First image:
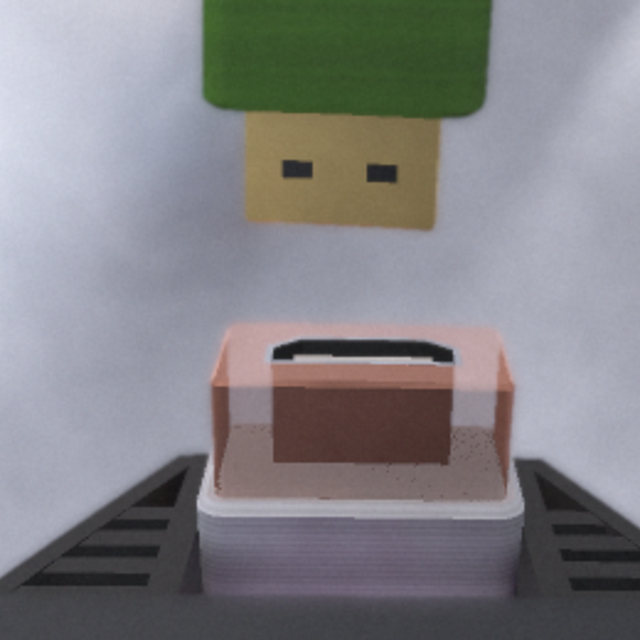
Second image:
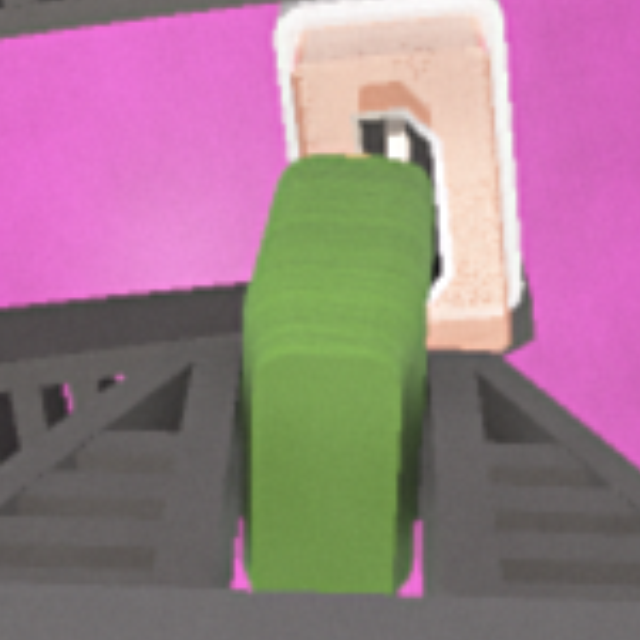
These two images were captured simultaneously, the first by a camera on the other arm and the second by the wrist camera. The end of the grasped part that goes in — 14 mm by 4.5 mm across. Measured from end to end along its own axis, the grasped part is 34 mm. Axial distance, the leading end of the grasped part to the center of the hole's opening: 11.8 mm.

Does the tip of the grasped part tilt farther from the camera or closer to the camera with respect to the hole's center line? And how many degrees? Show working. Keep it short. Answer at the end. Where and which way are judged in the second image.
Tip at (358, 252)
30 mm back along its center line: (329, 455)
If it were straight, that would be at (355, 454)
The difference has a component of 1.2 px farther from the camera
At about 16.82 px/mm, that's 1.2 / 16.82 = 0.1 mm
Its tail end leans asin(0.1 / 30) = 0° that way
Answer: 0°
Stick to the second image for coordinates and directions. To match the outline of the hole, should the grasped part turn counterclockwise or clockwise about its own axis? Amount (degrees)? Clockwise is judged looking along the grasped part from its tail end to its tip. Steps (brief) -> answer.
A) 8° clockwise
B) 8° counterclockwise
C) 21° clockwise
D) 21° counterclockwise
Across its tip, its midline runs from (324, 251) to (392, 254)
Matched to the hole, that would run from (324, 255) to (392, 250)
So it's rolled about 8° clockwise
Answer: B
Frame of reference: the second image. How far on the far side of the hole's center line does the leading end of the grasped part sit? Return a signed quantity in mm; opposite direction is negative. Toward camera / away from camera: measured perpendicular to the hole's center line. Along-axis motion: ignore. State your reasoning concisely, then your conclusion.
The second image: tip at (358, 252), hole at (403, 212)
The first image: tip at (343, 218), hole at (363, 350)
Let g be the gap along the axis, d the offset away from the second image's camera, and s the offset to the right in the second image
s ≈ -3.2 mm
In the second image it looks 2.5 mm out along the axis: 0.34 g + 0.94 d + 0.03 s = 2.5
In the first image it looks 10.0 mm out along the axis: 0.94 g - 0.03 d + 0.35 s = 10.0
Solving: g = 11.8 mm, d = -1.5 mm
Answer: -1.5
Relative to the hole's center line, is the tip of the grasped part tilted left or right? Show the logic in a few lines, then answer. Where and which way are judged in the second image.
Tip at (358, 252)
30 mm back along its center line: (329, 455)
If it were straight, that would be at (355, 454)
The difference has a component of 26.7 px left
At about 18.8 px/mm, that's 26.7 / 18.8 = 1.4 mm
Its tail end leans asin(1.4 / 30) = 3° that way, so its tip points right
Answer: right
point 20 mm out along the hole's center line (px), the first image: (370, 106)
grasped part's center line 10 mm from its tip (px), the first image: (346, 88)
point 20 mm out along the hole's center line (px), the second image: (408, 319)
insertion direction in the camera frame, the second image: [-0.04, -0.52, 0.85]
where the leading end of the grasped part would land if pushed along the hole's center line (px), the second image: (359, 194)
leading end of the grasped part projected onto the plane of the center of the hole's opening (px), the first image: (341, 363)
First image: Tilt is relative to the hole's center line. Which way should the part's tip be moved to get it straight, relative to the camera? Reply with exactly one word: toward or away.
toward
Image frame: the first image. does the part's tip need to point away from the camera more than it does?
no
